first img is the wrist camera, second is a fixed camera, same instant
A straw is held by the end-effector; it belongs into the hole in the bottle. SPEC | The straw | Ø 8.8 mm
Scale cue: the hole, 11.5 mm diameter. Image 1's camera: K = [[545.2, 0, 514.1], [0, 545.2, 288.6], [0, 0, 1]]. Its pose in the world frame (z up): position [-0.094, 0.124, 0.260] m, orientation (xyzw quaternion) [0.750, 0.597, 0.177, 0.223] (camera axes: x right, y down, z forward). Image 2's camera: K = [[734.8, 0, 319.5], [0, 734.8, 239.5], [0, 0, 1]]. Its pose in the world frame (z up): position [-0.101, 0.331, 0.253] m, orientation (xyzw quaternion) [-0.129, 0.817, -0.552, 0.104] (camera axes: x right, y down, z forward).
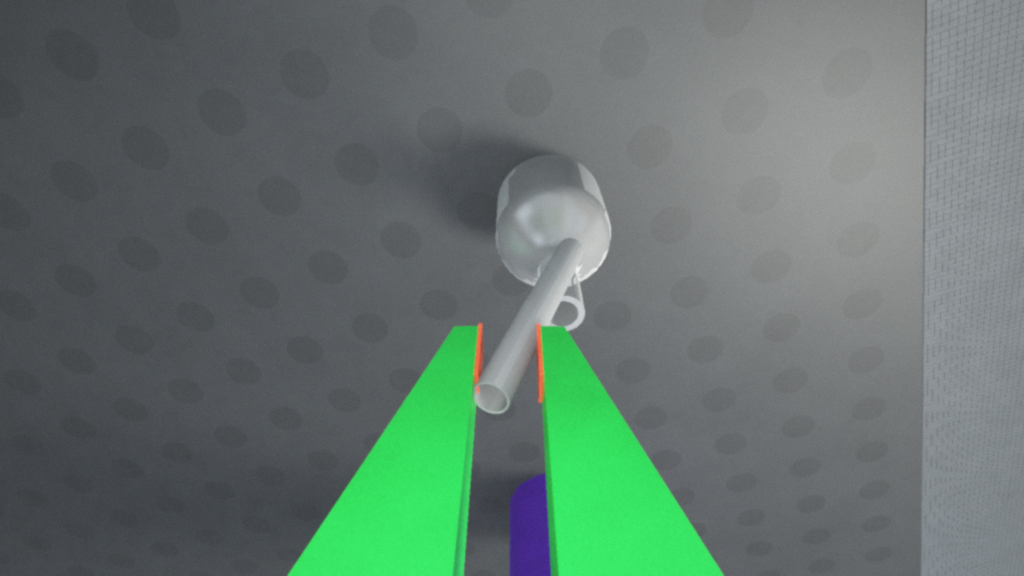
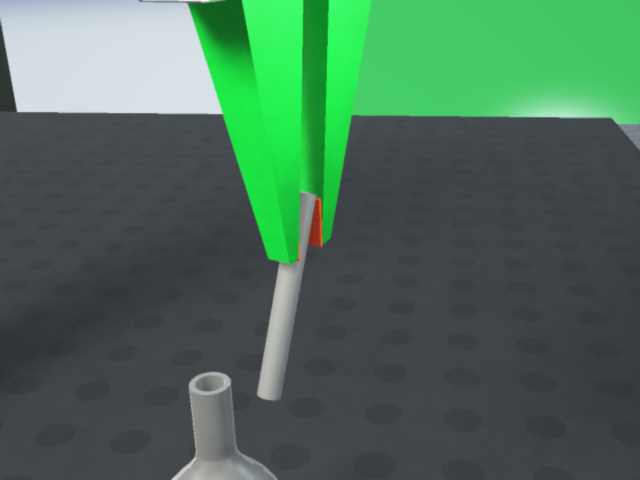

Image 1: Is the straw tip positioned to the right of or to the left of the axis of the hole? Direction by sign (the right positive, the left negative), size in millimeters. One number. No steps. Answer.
6.0
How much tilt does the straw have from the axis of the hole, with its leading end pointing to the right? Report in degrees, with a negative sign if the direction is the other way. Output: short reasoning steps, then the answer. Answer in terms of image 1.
Leading end at (570, 250)
50 mm back along its center line: (525, 333)
If it were straight, that would be at (587, 345)
The difference has a component of 59.5 px to the left
At about 3.9 px/mm, that's 59.5 / 3.9 = 15.3 mm
Its tail end leans asin(15.3 / 50) = 18° that way, so its leading end points to the right
=> 18
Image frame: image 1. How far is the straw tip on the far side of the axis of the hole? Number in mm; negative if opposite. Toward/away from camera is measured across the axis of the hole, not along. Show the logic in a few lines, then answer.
Image 1: leading end at (570, 250), hole at (562, 314)
Image 2: leading end at (268, 395), hole at (209, 383)
Let g be the gap along the axis, d the offset away from image 1's camera, and s the offset to the right in image 1
s ≈ 6.0 mm
In image 1 it looks -20.7 mm out along the axis: 0.59 g + 0.81 d - 0.02 s = -20.7
In image 2 it looks -7.2 mm out along the axis: 0.85 g + 0.29 d - 0.45 s = -7.2
Solving: g = 4.5 mm, d = -28.7 mm
=> -28.7
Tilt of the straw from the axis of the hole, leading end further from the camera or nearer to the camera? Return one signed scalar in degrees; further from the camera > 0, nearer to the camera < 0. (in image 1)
6
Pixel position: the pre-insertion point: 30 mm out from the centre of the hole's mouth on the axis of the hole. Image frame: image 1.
(569, 368)
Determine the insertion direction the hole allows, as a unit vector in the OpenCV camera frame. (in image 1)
[0.00, -0.55, 0.84]
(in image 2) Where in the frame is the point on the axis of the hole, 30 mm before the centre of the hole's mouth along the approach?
(203, 314)
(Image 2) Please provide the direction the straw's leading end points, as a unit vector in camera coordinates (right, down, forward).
[-0.17, 0.98, 0.12]
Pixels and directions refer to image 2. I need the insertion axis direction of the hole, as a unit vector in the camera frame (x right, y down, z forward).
[0.03, 0.93, 0.37]
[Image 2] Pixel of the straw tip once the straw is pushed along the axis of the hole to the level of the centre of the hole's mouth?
(269, 405)
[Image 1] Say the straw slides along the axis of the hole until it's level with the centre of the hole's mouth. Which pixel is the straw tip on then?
(569, 243)
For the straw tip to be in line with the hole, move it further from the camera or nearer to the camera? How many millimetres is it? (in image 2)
19.7 mm further
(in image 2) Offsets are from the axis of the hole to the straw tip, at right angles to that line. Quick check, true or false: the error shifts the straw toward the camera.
True
